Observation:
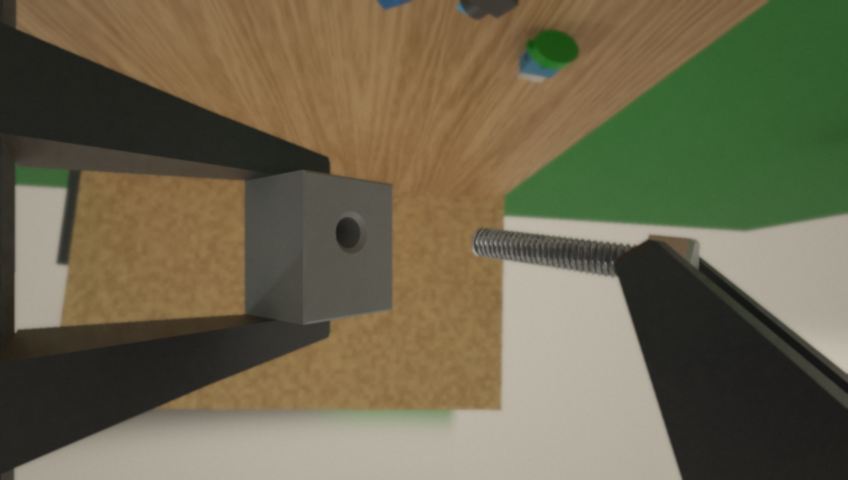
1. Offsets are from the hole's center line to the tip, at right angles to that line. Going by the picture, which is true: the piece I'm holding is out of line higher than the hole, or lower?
lower
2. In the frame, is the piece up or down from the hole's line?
It's down from the line in the frame.
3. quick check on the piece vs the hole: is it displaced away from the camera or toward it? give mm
away from the camera, 11 mm
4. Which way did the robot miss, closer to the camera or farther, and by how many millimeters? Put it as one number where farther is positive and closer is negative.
+11 mm
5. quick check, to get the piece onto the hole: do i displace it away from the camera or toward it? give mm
toward the camera, 11 mm
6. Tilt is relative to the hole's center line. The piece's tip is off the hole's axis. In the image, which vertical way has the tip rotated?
Up
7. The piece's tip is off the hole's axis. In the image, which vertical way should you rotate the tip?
Down
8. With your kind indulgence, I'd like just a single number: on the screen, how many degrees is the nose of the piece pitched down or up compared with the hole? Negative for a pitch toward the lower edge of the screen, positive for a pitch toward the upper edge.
+7°
